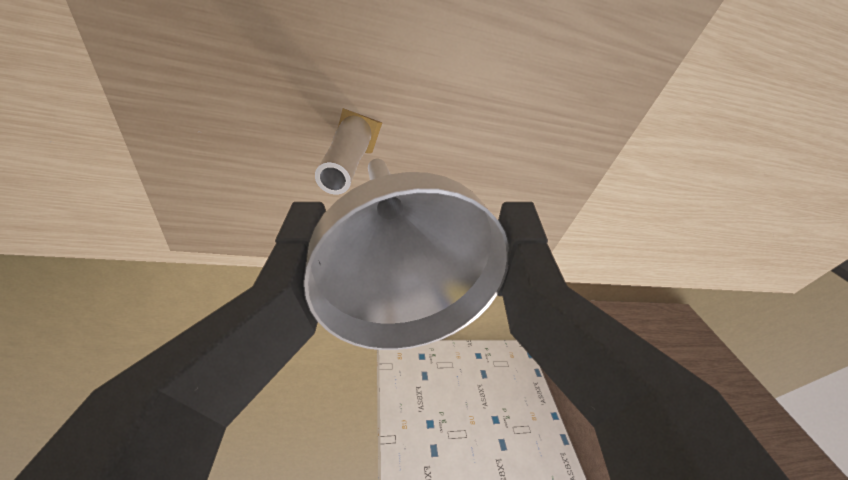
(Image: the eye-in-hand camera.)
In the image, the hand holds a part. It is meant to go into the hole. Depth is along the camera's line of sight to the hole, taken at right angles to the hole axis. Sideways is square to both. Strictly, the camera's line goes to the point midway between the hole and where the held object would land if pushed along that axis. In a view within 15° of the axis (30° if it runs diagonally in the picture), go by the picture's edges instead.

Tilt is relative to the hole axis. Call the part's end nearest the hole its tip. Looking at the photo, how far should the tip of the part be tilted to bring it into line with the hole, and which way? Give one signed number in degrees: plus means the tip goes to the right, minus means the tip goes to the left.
10.4°
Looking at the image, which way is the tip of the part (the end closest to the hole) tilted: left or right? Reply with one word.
left
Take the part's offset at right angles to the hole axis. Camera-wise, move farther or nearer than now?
Farther
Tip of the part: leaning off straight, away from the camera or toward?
Away
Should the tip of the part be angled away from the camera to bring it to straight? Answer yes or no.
no
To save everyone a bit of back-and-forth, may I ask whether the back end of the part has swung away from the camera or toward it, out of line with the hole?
Toward
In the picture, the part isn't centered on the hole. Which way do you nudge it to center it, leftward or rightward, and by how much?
Leftward, 18.3 mm
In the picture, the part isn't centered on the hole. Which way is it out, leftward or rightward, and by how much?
Rightward, 18.3 mm
